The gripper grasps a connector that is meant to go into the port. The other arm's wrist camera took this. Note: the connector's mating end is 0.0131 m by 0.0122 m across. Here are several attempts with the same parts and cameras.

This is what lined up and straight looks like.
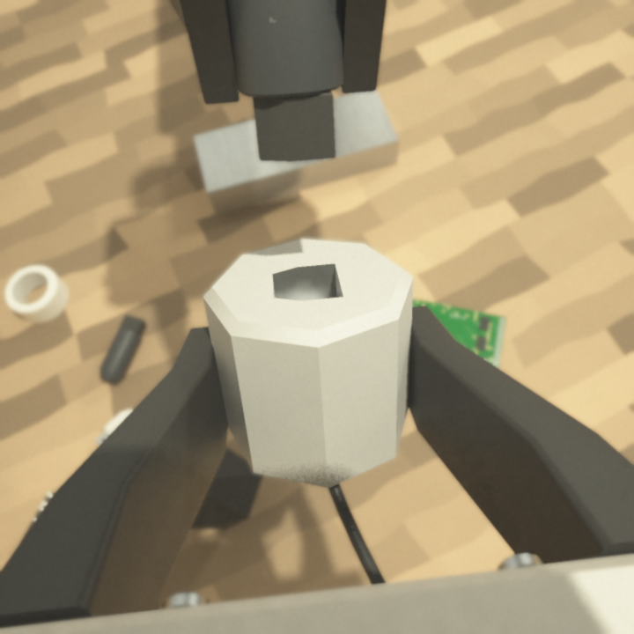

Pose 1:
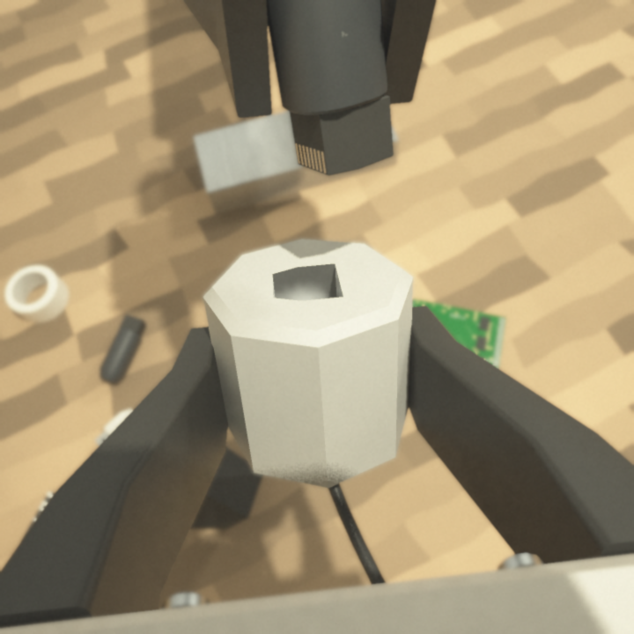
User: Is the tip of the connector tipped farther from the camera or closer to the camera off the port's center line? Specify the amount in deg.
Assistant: 1 degree farther

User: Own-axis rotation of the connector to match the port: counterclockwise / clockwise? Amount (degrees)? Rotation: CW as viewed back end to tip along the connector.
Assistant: 29 degrees clockwise

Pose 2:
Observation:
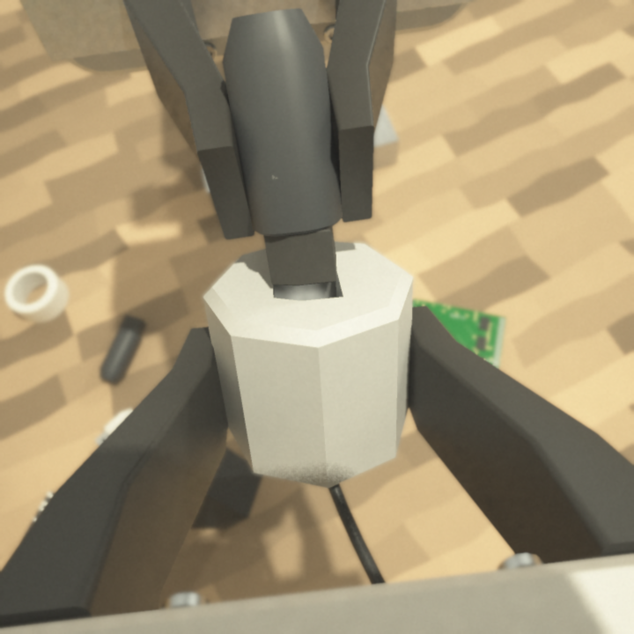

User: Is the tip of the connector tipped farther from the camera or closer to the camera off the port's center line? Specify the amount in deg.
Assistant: 7 degrees closer

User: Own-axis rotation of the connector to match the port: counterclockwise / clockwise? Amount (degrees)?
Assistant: 6 degrees counterclockwise

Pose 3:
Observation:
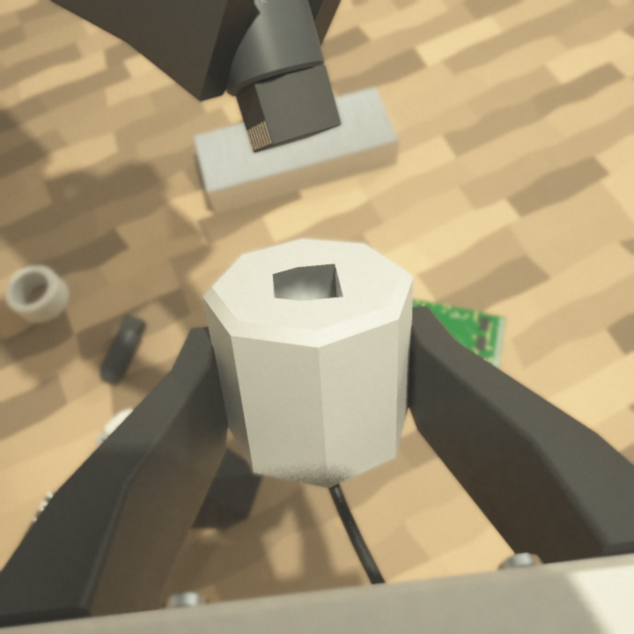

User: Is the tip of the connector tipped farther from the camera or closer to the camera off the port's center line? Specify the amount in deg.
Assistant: 17 degrees closer

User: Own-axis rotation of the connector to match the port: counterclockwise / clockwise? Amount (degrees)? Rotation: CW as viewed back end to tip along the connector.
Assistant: 26 degrees clockwise

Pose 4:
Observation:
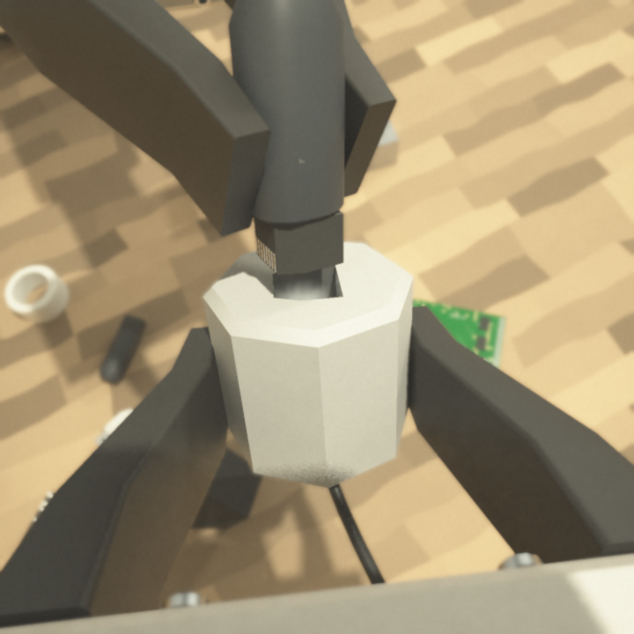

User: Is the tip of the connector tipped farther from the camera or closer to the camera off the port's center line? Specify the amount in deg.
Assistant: 1 degree farther

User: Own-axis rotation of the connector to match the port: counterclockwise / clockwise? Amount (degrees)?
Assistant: 23 degrees clockwise

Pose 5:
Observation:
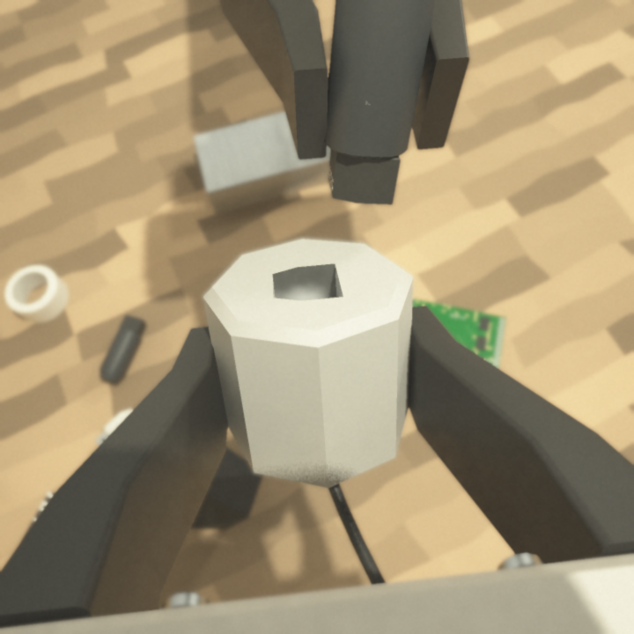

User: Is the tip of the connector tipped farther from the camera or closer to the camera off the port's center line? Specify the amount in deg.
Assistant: 6 degrees farther

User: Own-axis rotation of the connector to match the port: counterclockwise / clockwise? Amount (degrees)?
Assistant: 0 degrees

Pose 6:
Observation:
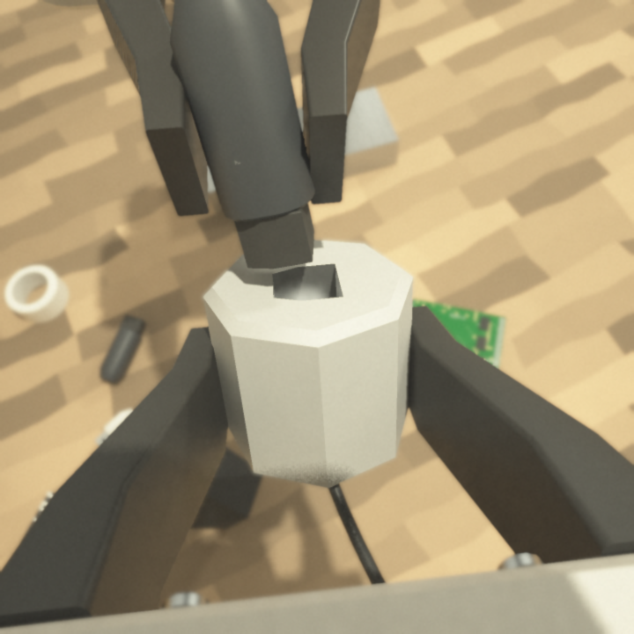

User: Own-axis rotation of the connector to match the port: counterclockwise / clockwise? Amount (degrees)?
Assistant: 6 degrees counterclockwise

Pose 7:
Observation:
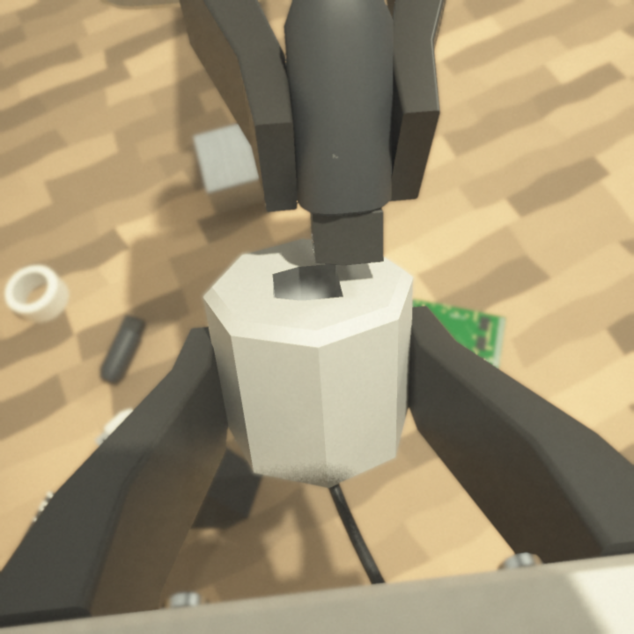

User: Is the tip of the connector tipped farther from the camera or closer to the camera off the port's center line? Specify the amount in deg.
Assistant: 0 degrees

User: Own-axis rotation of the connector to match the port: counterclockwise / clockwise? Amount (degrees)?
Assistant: 0 degrees
